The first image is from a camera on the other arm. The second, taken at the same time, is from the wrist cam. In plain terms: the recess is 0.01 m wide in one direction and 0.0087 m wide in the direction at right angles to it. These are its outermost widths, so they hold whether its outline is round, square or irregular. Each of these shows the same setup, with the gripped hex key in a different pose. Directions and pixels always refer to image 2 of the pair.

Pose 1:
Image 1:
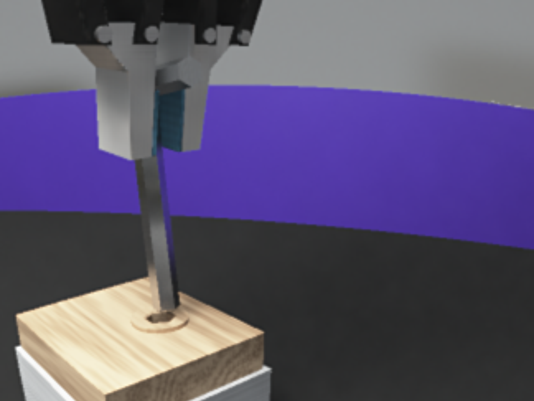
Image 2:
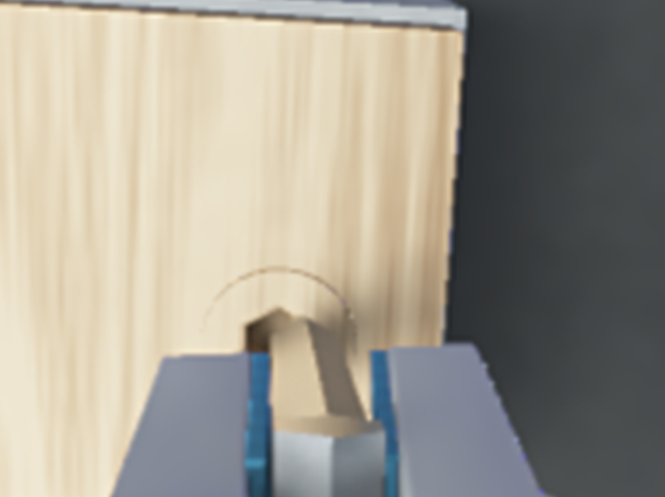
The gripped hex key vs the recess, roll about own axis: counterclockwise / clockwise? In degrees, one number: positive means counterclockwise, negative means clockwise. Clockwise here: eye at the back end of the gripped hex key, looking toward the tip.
+1.1
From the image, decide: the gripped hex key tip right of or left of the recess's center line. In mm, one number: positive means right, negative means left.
+3.0
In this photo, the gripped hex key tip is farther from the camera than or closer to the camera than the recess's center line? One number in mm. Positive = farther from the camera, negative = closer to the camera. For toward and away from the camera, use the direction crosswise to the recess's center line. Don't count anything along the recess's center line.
+0.2
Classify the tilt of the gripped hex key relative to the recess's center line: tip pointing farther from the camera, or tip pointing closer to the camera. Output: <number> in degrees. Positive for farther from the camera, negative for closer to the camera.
+8.4

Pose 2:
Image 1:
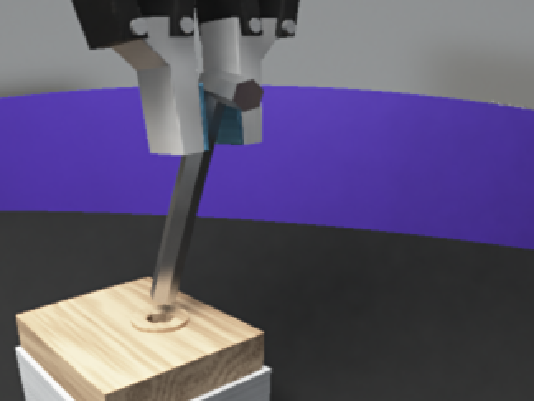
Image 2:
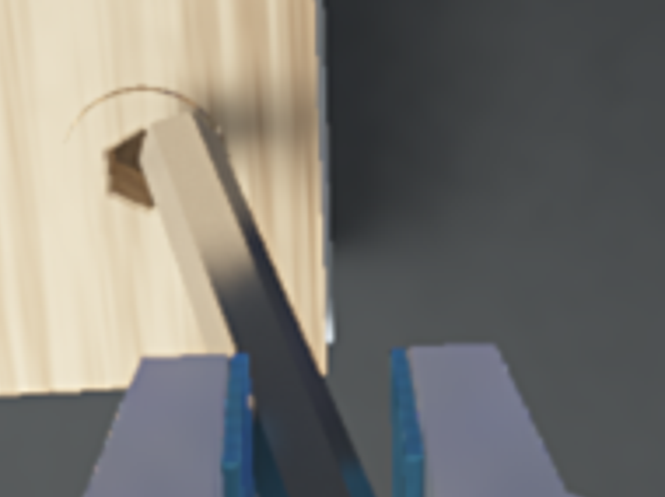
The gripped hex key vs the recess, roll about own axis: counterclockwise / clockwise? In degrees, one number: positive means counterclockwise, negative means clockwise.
-18.5
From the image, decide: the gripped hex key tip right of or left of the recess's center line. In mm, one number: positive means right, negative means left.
+3.4
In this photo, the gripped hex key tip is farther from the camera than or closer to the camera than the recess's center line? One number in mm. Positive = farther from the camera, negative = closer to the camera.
-4.9
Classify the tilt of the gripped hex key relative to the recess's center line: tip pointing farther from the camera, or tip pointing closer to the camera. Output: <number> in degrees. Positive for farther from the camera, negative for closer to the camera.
-8.9

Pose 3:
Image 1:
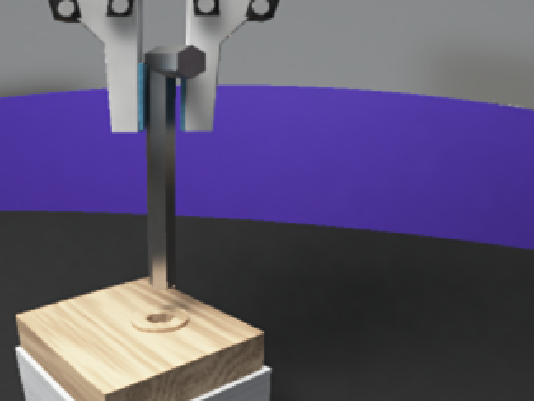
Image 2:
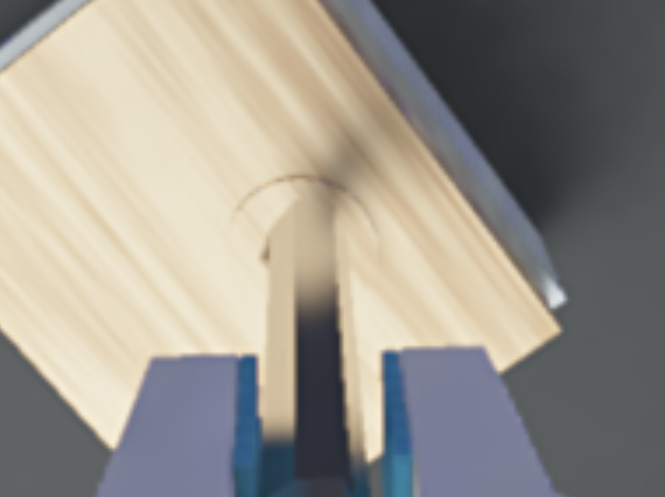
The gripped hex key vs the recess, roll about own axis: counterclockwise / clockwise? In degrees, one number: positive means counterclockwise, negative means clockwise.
-15.7
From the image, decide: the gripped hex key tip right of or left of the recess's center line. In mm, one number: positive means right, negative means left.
+0.7
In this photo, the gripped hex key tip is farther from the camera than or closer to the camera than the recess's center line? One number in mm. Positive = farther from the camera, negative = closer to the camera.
-5.5
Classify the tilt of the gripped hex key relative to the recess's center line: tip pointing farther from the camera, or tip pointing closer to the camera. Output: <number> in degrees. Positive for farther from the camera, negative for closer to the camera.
-2.1

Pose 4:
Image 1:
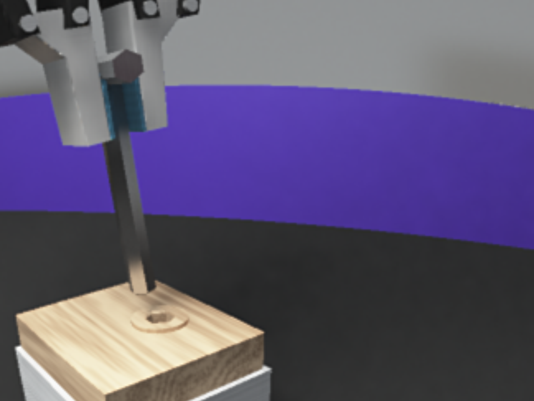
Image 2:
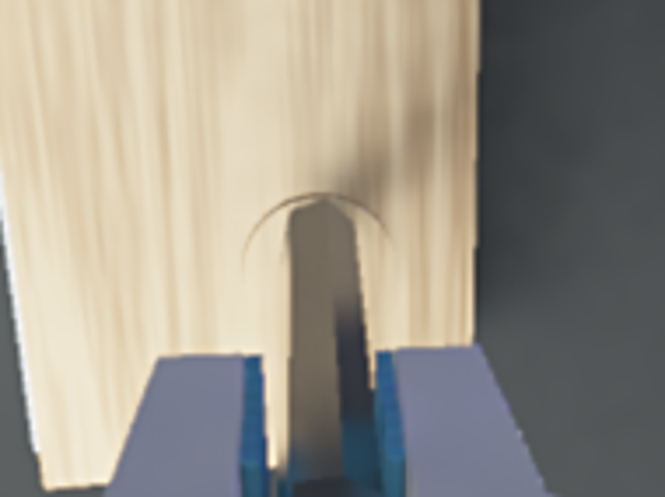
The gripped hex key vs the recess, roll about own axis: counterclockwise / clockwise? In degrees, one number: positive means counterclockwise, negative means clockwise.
-14.0
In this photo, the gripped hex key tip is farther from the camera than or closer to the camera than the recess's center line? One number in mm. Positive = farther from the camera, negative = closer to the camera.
-7.9
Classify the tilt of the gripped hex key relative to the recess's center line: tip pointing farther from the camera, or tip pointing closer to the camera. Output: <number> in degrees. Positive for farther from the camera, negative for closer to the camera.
+4.0

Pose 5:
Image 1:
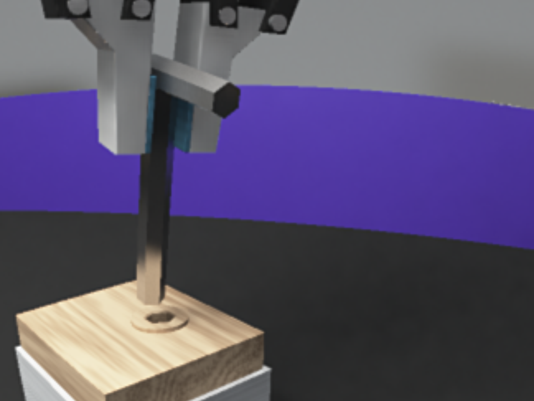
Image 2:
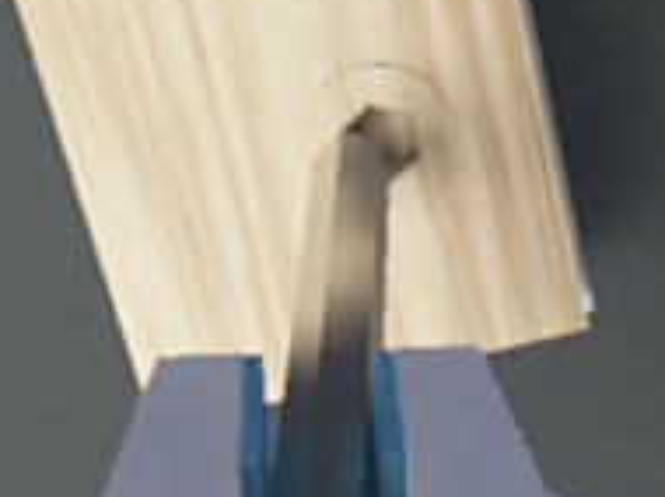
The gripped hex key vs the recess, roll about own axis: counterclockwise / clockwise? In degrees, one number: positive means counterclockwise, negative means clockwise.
+1.2
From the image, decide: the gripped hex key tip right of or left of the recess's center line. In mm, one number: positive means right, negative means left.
-3.0
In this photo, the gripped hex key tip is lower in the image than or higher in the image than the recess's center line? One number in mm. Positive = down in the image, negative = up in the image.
+0.8
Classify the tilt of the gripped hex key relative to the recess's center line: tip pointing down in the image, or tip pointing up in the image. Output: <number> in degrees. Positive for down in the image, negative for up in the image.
-15.8

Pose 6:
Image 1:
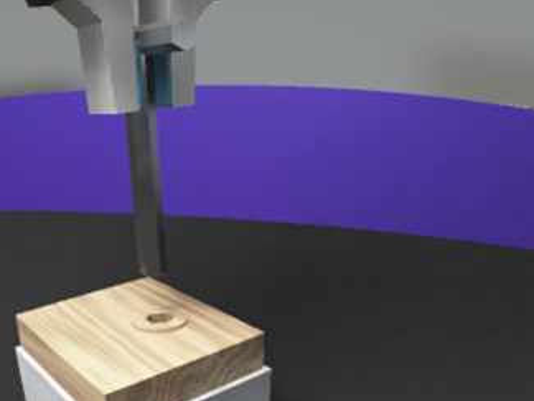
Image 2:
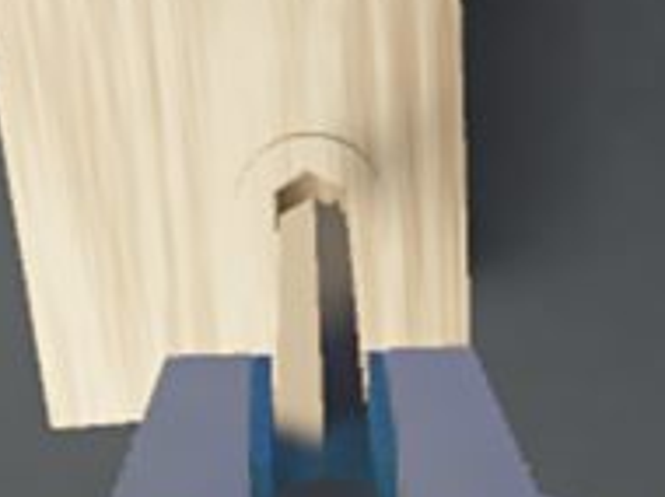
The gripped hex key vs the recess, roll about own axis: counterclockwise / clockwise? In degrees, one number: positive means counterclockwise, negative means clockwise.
-2.1
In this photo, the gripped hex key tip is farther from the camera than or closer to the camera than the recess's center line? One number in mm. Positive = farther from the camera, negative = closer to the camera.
-2.2
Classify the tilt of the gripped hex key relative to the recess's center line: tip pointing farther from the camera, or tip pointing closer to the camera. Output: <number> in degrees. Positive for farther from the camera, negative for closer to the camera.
+0.7
